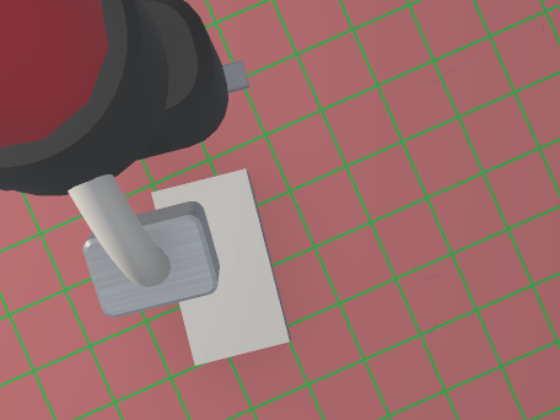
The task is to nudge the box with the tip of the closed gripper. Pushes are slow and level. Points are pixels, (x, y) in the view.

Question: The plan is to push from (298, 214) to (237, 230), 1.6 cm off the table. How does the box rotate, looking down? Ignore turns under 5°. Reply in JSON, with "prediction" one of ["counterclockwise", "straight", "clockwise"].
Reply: {"prediction": "counterclockwise"}
